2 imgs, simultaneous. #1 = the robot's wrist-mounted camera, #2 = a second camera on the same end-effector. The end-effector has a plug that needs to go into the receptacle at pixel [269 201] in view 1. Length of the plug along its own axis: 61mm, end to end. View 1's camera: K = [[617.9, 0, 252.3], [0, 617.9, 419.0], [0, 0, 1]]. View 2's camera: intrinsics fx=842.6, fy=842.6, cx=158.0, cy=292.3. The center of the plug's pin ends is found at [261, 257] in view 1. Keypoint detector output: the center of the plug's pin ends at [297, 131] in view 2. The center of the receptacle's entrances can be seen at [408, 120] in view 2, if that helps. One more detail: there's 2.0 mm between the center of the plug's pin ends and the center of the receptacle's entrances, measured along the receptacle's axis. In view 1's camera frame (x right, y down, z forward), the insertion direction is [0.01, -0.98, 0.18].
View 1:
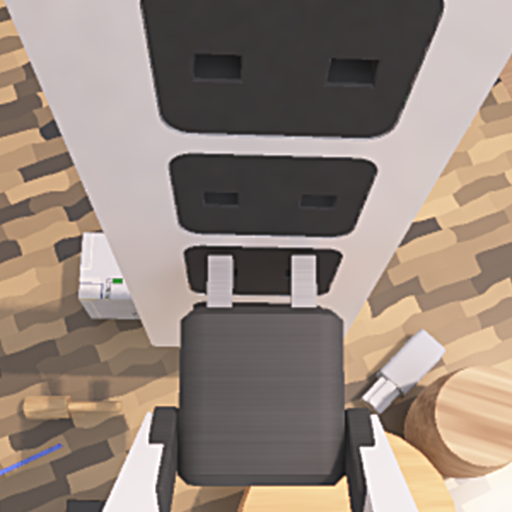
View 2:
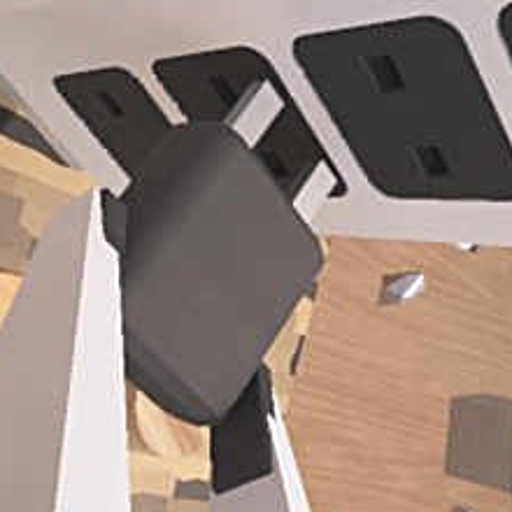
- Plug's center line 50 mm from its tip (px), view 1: [261, 444]
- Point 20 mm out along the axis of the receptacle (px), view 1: [269, 284]
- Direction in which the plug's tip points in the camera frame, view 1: [0.00, -0.99, 0.12]
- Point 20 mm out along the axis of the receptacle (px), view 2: [359, 201]
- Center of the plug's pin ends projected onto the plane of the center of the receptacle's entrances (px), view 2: [301, 124]
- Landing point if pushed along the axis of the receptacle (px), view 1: [262, 250]
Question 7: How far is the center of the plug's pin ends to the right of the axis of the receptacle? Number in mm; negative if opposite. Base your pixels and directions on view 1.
-2
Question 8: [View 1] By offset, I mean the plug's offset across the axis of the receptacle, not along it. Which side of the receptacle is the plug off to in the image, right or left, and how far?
Left, 2 mm
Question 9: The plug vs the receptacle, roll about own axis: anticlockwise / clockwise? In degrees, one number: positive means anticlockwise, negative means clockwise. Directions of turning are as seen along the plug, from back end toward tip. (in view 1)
2.7
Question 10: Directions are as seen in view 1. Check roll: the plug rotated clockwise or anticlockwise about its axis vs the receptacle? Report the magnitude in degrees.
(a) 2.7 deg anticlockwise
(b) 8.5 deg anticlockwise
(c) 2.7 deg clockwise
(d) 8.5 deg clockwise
a
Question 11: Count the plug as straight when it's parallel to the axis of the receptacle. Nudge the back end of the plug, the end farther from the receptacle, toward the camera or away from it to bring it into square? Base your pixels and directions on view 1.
Toward the camera
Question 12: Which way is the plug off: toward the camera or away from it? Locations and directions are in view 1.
Away from the camera, 25 mm.
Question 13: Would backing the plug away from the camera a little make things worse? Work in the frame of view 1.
Yes
